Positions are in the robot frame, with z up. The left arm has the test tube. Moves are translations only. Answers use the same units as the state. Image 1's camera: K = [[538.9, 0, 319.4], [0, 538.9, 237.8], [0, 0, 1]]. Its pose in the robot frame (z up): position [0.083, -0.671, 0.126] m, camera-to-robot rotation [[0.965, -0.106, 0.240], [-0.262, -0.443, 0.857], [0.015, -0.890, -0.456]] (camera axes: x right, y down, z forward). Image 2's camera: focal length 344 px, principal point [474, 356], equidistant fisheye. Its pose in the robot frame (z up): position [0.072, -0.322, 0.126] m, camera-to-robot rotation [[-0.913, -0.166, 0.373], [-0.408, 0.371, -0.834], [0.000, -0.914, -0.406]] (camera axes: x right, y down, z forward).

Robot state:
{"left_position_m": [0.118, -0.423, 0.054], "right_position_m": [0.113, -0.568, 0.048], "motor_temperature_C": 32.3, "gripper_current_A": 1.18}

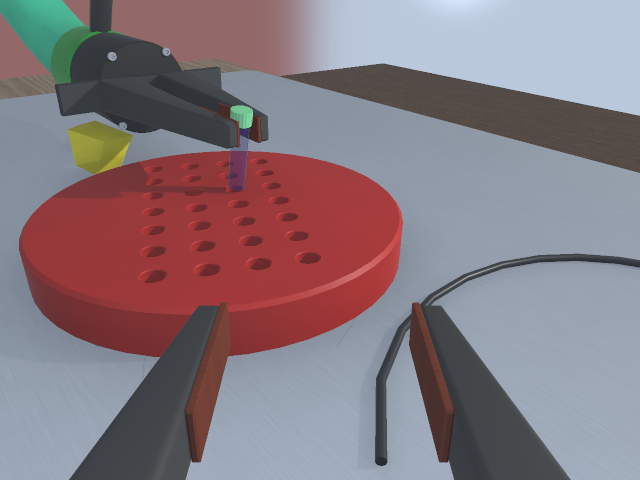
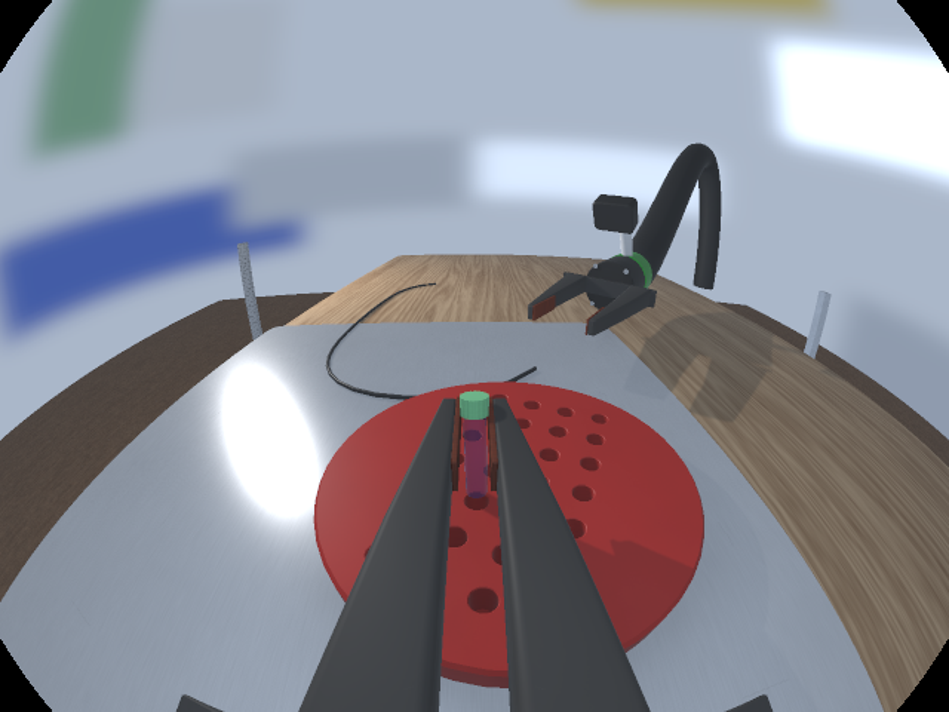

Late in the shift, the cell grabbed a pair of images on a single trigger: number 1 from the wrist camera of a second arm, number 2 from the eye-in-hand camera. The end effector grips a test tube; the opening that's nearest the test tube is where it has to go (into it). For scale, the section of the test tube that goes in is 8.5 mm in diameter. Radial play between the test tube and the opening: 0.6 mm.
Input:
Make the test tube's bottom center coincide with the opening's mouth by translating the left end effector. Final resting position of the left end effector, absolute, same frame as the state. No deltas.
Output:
[0.117, -0.420, 0.052]
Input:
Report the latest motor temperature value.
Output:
32.3 C
